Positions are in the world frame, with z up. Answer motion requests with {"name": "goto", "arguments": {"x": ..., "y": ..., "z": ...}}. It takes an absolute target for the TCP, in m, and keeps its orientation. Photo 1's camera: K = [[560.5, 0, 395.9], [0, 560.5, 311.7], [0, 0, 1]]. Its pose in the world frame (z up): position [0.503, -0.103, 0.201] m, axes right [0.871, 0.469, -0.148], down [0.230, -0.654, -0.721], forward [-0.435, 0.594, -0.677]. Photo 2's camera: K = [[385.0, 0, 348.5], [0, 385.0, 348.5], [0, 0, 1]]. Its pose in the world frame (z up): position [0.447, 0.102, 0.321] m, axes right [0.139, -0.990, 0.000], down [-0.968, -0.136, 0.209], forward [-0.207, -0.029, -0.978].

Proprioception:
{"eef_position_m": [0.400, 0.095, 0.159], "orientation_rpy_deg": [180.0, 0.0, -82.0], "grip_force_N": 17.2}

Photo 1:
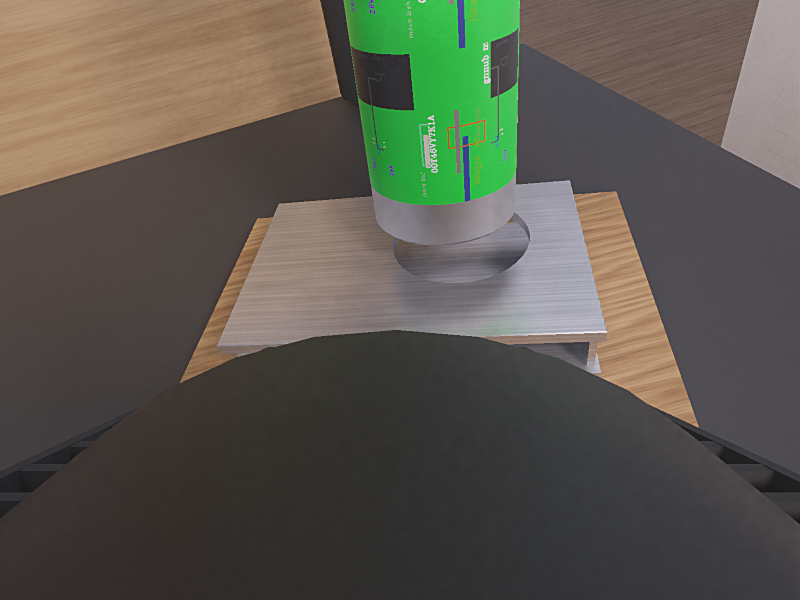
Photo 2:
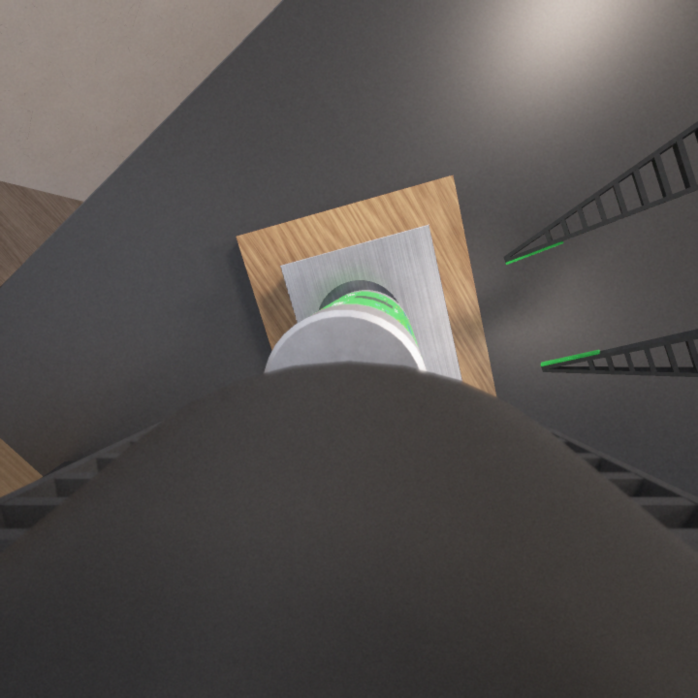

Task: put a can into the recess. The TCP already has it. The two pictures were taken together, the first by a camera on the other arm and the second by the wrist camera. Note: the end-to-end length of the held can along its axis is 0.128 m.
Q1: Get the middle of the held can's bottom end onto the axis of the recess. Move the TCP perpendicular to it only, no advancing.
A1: {"name": "goto", "arguments": {"x": 0.404, "y": 0.099, "z": 0.159}}
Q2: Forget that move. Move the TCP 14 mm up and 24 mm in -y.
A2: {"name": "goto", "arguments": {"x": 0.400, "y": 0.071, "z": 0.173}}
